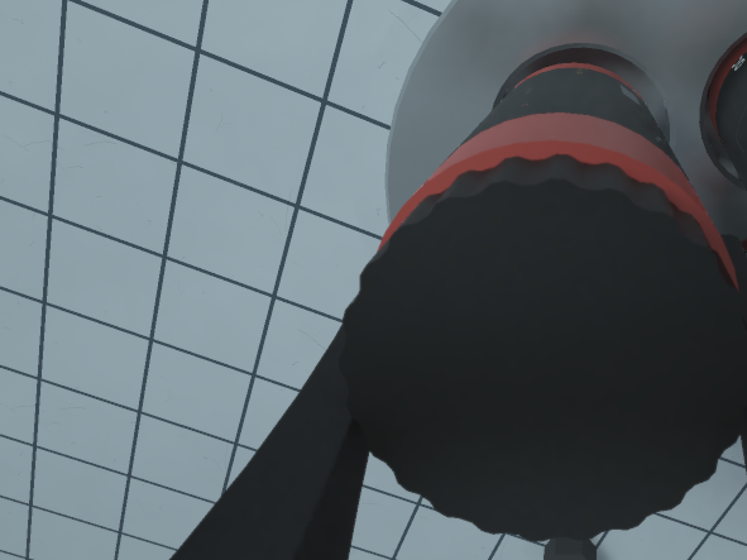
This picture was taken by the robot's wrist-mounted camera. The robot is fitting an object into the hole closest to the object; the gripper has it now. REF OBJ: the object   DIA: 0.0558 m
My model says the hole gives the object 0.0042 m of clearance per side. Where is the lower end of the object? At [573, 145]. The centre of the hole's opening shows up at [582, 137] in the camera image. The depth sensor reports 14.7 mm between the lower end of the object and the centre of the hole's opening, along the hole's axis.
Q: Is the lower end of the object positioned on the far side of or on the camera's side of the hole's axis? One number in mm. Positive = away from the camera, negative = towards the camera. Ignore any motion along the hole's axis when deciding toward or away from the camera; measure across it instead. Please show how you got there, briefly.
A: Leading end at [573, 145], hole at [582, 137]
Gap along the axis ≈ 14.7 mm
Pushed straight in, it lands at [575, 131]
Its miss has a component of 4.8 px towards the camera
Scale that way ≈ 2.61 px/mm
Offset = 4.8 / 2.61 = 1.8 mm
Answer: -1.8
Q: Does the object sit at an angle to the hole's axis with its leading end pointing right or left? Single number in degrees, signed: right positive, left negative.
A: 0
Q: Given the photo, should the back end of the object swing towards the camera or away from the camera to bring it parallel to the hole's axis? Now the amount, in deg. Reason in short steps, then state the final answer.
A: If it were straight, the object would be seen about 20° from end-on
It's seen about 13° from end-on
Its back end leans 20 - 13 = 7° towards the camera, so its leading end points away from the camera
Answer: away, 7°
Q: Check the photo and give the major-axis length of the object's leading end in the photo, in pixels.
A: 151 px
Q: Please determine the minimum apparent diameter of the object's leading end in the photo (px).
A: 147 px
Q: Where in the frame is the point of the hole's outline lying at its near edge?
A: [593, 49]
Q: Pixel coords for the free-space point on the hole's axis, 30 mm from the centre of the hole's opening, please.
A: [578, 167]
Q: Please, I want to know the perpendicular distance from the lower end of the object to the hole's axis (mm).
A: 3.1 mm
